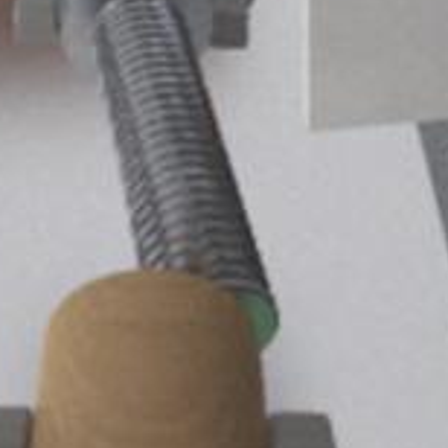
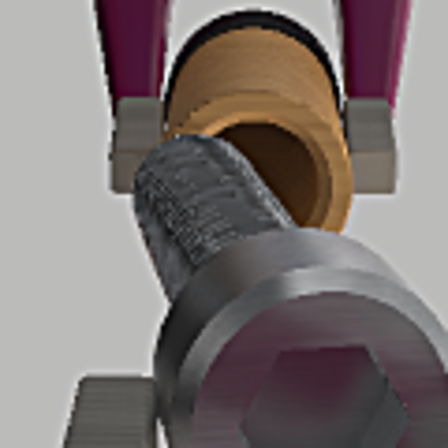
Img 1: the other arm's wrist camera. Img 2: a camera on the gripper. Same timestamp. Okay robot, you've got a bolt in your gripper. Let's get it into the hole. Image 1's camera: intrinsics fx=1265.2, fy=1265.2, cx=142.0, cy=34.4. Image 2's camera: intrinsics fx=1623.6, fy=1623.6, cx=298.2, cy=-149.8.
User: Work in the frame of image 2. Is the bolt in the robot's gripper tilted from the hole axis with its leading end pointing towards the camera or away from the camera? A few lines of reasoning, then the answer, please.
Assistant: Leading end at x=192, y=192
50 mm back along its center line: x=243, y=282
If it were straight, that would be at x=178, y=296
The difference has a component of 15.2 px towards the camera
At about 7.57 px/mm, that's 15.2 / 7.57 = 2.0 mm
Its tail end leans asin(2.0 / 50) = 2° that way, so its leading end points away from the camera
=> away
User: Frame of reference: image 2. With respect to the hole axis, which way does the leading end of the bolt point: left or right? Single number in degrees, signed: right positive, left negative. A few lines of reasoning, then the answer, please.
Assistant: Leading end at x=192, y=192
50 mm back along its center line: x=243, y=282
If it were straight, that would be at x=178, y=296
The difference has a component of 64.1 px right
At about 7.72 px/mm, that's 64.1 / 7.72 = 8.3 mm
Its tail end leans asin(8.3 / 50) = 10° that way, so its leading end points left
=> -10
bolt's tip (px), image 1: x=218, y=332
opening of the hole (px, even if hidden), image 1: x=151, y=347
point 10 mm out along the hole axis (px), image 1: x=152, y=300
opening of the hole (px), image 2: x=254, y=188
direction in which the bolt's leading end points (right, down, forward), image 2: [-0.20, -0.03, 0.98]
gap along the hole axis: 3.2 mm
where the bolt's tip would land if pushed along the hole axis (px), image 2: x=192, y=186
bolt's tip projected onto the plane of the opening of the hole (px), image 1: x=218, y=348
